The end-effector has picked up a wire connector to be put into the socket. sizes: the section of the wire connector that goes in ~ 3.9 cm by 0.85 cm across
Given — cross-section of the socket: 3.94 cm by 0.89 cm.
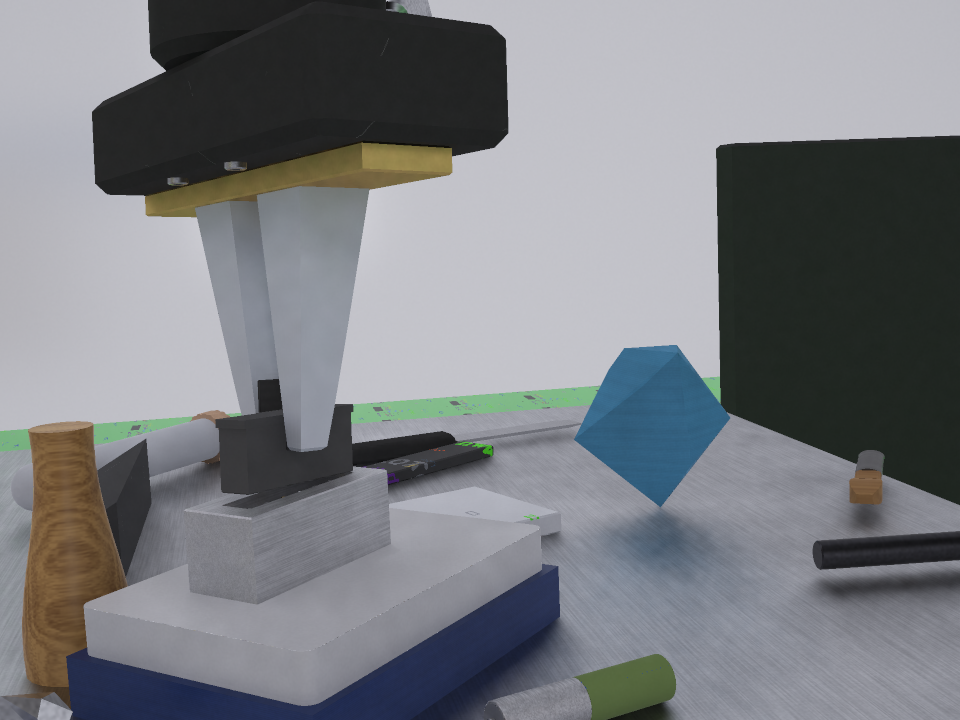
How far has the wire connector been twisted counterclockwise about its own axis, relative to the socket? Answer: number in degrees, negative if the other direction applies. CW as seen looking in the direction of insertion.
0
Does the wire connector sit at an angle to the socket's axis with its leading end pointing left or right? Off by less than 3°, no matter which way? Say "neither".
neither
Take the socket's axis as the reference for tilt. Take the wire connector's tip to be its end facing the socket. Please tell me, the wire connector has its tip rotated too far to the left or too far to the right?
Too far to the left.
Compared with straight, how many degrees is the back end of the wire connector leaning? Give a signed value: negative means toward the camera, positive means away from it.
+4°
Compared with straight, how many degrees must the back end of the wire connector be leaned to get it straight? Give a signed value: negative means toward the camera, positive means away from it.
-4°
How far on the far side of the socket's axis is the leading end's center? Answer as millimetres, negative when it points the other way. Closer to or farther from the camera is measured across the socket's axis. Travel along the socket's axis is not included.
0.0
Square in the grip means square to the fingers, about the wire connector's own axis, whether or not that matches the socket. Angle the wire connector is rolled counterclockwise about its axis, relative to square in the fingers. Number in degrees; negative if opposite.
23
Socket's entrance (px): (290, 488)
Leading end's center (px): (290, 481)
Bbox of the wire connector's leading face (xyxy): [221, 469, 353, 495]
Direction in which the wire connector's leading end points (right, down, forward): [0.03, 1.00, 0.05]
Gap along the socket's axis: 1.6 mm
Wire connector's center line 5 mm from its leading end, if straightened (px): (289, 461)
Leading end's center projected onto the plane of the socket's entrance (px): (290, 488)
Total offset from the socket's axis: 0.0 mm
